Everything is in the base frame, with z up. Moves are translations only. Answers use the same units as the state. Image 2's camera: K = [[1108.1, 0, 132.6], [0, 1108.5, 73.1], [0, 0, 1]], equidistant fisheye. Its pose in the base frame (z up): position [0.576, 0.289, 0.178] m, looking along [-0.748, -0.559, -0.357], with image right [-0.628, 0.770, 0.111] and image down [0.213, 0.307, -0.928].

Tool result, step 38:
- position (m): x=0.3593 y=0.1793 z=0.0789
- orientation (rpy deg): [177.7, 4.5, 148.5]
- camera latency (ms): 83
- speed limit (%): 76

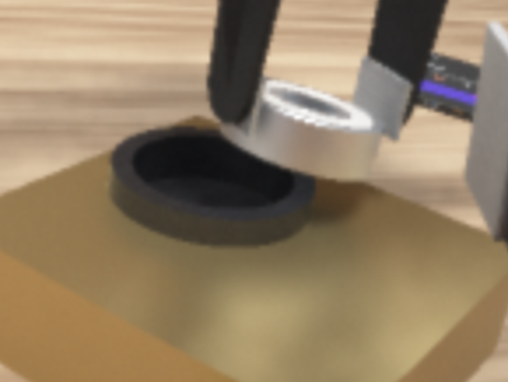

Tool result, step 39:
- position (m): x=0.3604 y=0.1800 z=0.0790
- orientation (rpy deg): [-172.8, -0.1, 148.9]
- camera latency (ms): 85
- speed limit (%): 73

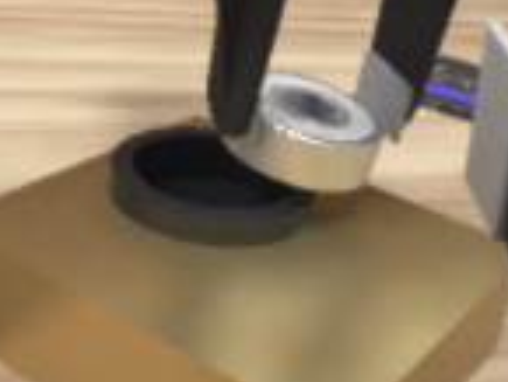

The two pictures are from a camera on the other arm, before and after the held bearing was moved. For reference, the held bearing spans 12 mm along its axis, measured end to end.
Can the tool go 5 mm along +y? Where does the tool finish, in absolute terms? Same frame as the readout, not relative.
x=0.3604 y=0.1850 z=0.0790
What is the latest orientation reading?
[-172.8, -0.1, 148.9]
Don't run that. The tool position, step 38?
x=0.3593 y=0.1793 z=0.0789
